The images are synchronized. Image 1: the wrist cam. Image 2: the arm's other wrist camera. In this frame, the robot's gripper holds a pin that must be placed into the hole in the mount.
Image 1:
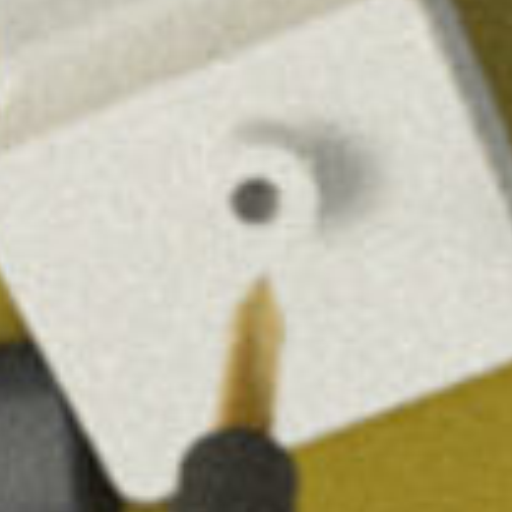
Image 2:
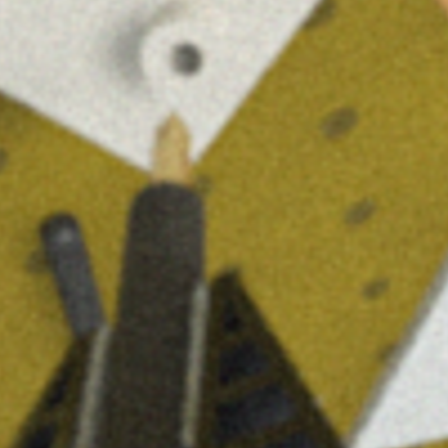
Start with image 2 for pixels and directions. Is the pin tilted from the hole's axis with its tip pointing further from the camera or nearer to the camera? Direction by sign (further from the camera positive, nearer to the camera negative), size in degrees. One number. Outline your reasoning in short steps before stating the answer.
Tip at [173, 112]
50 mm back along its center line: [159, 324]
If it were straight, that would be at [152, 358]
The difference has a component of 33.3 px nearer to the camera
At about 7.71 px/mm, that's 33.3 / 7.71 = 4.3 mm
Its rear end leans asin(4.3 / 50) = 5° that way, so its tip points further from the camera
=> +5
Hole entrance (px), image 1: [256, 201]
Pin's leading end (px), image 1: [262, 276]
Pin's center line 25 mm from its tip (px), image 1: [241, 450]
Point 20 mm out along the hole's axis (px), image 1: [254, 296]
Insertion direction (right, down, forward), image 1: [-0.01, -0.30, 0.95]
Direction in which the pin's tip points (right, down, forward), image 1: [0.05, -0.36, 0.93]
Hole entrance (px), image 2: [185, 59]
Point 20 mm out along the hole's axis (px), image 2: [179, 130]
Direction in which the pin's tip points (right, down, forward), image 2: [-0.04, -0.50, 0.87]
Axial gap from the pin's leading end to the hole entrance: 15.2 mm
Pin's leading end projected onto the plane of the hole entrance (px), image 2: [178, 59]
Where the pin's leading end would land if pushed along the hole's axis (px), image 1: [263, 206]
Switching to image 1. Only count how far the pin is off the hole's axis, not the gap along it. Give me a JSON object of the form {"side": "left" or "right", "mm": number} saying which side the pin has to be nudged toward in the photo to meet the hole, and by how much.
{"side": "left", "mm": 0.8}
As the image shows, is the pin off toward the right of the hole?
Yes
